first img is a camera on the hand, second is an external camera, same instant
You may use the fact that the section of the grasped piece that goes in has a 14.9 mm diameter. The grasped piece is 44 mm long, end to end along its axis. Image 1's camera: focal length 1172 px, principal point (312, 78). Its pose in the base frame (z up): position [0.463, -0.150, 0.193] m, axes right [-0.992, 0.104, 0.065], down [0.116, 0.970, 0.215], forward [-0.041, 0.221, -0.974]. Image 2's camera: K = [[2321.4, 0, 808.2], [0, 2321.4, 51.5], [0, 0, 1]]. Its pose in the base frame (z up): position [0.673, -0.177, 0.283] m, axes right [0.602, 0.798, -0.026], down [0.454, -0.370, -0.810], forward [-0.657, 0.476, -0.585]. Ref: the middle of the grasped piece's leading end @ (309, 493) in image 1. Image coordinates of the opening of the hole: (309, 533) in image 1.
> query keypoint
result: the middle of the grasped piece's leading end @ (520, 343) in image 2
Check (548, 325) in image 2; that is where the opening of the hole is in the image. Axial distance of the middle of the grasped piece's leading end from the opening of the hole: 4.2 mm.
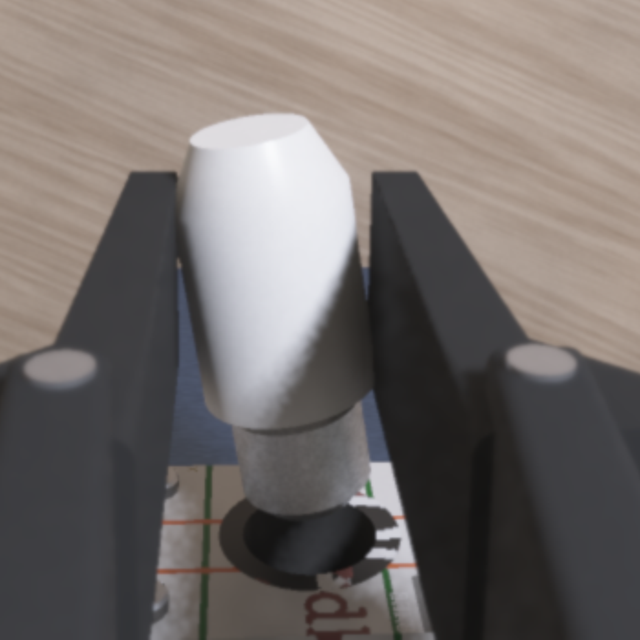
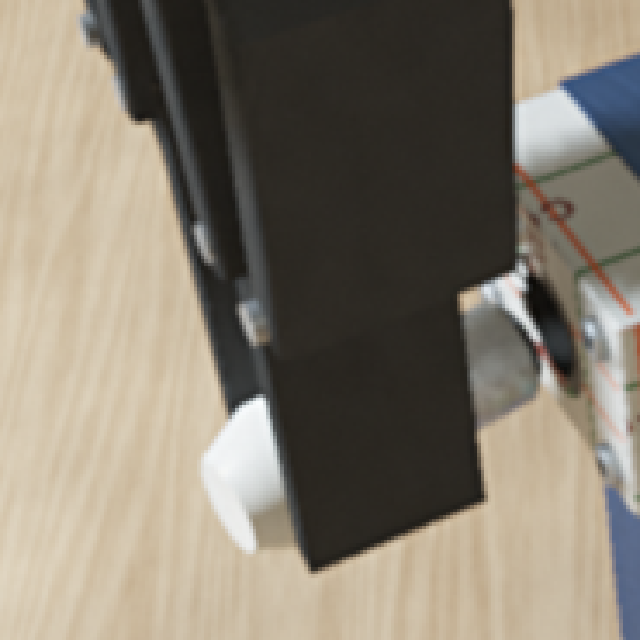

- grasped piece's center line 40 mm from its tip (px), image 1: (254, 164)
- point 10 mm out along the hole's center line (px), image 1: (311, 454)
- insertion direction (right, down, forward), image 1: [-0.02, 0.98, 0.21]
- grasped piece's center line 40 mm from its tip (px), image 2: (255, 490)
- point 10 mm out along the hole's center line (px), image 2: (480, 352)
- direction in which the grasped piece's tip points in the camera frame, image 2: [0.77, -0.40, 0.50]
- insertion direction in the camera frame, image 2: [0.87, -0.31, 0.39]
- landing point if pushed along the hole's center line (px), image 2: (549, 332)
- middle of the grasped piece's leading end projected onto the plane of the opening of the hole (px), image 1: (309, 526)
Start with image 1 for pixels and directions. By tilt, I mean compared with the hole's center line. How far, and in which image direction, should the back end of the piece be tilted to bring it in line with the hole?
10° to the right
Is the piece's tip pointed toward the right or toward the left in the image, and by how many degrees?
Toward the right, 10°
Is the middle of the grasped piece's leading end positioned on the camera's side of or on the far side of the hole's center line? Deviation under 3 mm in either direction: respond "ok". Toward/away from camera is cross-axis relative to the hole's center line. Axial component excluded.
ok
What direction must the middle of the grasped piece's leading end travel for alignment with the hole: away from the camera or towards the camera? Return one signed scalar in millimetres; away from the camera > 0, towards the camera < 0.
-1.3
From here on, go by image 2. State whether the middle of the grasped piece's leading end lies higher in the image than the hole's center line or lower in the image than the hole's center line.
lower
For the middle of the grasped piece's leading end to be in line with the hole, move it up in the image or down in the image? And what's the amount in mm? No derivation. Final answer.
up, 0.9 mm
